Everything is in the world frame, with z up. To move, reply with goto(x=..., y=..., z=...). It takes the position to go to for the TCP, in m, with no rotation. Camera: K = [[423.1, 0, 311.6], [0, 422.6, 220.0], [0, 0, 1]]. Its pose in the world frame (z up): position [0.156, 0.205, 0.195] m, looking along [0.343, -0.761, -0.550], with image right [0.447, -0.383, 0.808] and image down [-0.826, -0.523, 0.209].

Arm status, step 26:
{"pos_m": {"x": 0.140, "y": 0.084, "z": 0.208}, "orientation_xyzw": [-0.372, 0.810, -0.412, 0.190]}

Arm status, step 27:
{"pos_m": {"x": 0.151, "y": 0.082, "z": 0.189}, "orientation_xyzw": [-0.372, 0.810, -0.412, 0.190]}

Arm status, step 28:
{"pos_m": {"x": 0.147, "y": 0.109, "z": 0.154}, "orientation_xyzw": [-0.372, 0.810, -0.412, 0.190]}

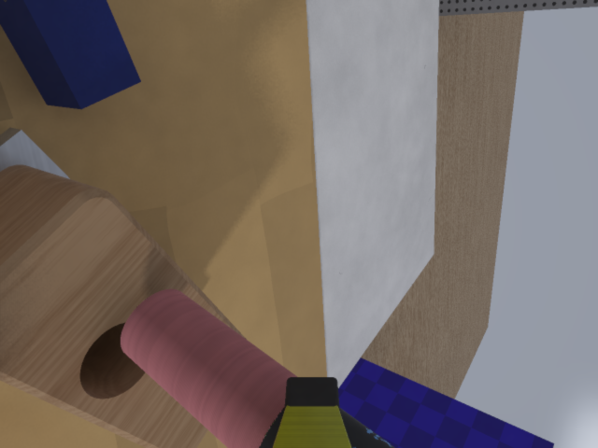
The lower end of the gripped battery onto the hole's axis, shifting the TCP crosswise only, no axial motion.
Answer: goto(x=0.134, y=0.105, z=0.154)
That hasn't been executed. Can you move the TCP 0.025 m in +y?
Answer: goto(x=0.147, y=0.134, z=0.154)
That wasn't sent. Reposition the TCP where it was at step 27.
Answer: goto(x=0.151, y=0.082, z=0.189)
